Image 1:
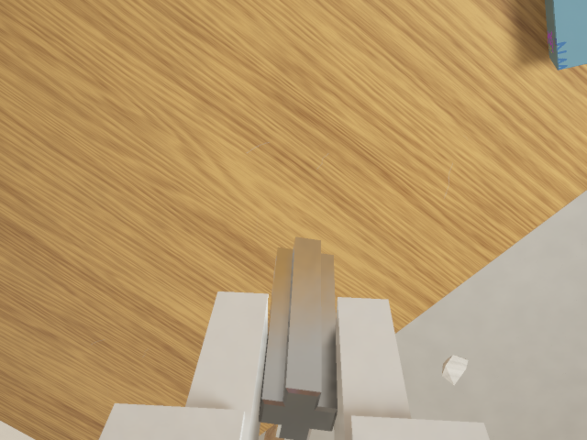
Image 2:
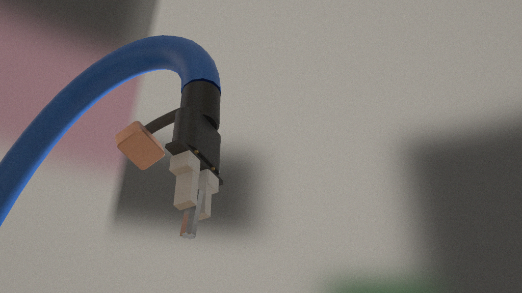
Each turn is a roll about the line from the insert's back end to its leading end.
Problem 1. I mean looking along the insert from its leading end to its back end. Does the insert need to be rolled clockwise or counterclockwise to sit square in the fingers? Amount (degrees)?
7° clockwise
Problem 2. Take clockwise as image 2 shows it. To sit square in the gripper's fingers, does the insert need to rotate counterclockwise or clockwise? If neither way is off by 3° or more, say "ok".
clockwise
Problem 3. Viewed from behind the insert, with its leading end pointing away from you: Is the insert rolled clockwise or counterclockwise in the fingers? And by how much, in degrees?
7° clockwise
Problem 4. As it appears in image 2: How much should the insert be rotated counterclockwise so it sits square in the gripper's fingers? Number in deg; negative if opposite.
-7
